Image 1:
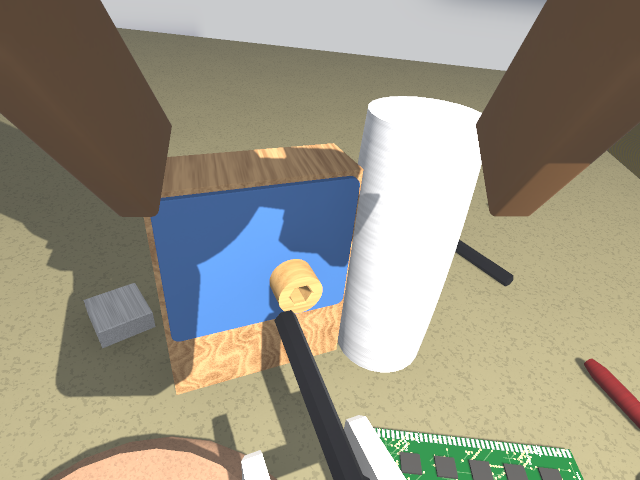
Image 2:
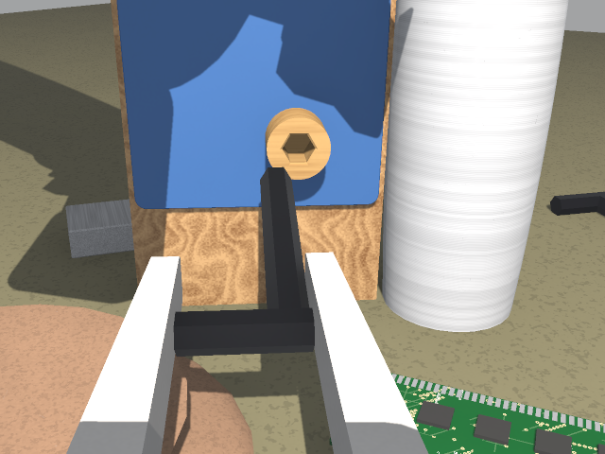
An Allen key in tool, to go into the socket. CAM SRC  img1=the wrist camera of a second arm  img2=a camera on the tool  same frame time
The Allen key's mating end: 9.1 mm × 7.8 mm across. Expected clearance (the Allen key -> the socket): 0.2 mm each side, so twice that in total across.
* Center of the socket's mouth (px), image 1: (301, 295)
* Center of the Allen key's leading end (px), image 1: (284, 316)
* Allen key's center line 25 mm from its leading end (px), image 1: (306, 372)
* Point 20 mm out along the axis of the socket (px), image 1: (321, 332)
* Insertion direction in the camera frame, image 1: [-0.38, -0.54, 0.75]
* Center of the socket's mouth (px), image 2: (298, 149)
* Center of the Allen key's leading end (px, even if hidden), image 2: (275, 178)
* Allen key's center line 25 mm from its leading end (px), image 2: (280, 224)
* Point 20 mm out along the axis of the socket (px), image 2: (305, 171)
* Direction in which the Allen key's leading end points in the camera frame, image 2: [-0.08, -0.53, 0.84]
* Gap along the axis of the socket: 1 mm
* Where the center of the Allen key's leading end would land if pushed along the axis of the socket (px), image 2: (275, 177)
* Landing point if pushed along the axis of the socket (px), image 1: (284, 315)
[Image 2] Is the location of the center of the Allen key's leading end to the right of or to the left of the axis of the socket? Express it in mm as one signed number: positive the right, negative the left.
-8
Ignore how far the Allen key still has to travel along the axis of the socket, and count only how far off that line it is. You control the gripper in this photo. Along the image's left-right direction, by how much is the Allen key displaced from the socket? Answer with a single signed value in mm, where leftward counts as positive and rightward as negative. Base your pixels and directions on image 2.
+8 mm
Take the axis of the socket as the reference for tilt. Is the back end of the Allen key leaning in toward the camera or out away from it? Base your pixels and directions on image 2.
away
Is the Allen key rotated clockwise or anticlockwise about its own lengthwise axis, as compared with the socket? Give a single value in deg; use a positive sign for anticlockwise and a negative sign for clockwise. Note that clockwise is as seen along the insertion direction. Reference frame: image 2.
0
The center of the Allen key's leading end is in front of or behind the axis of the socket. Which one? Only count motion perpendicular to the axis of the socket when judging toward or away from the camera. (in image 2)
Behind
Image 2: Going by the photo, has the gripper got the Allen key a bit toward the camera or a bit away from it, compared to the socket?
A bit away from the camera, 7 mm.
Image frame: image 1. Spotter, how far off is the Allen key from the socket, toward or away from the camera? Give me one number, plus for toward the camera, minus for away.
-5 mm
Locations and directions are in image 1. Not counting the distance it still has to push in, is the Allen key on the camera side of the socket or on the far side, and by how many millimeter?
On the far side, 5 mm.
